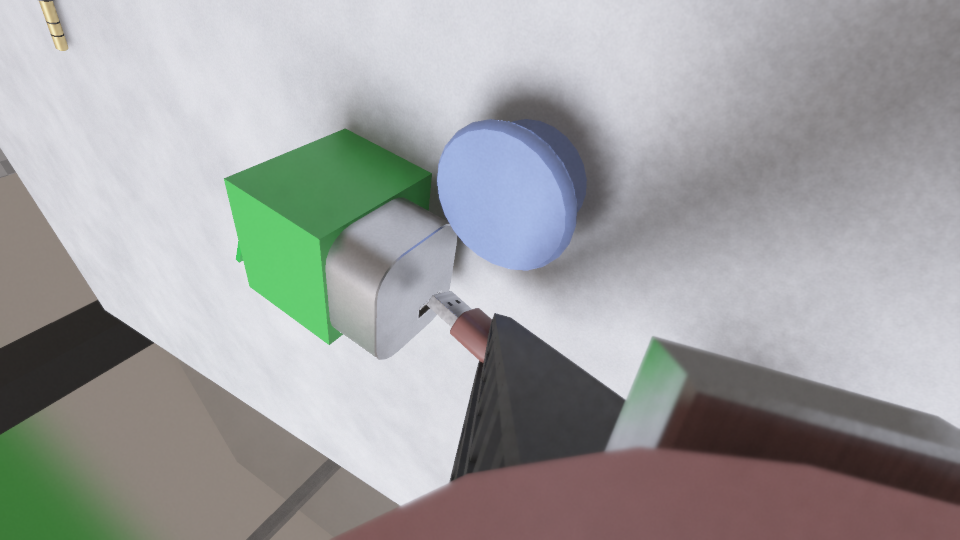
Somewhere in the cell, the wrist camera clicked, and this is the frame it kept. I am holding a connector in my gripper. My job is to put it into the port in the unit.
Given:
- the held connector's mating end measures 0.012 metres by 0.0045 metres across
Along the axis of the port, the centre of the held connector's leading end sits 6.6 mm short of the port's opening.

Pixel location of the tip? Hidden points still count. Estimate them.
[439, 297]

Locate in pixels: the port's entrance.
[429, 304]

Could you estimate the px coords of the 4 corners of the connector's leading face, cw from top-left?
[432, 294], [451, 290], [444, 300], [426, 305]

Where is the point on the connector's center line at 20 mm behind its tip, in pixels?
[481, 335]

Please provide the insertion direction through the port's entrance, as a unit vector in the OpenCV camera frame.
[-0.82, -0.47, 0.34]

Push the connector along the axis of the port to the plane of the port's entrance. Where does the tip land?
[424, 288]

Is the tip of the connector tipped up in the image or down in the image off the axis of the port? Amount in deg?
Up, 9°

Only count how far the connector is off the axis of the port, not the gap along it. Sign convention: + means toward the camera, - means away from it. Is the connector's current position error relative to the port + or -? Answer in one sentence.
The error is +.

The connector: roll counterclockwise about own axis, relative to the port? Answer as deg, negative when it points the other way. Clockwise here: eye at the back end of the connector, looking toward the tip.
-28

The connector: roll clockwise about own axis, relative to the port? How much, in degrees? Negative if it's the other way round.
28

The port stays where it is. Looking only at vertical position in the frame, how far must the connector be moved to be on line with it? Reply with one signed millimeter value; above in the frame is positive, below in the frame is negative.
-4 mm

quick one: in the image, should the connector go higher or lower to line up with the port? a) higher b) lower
b
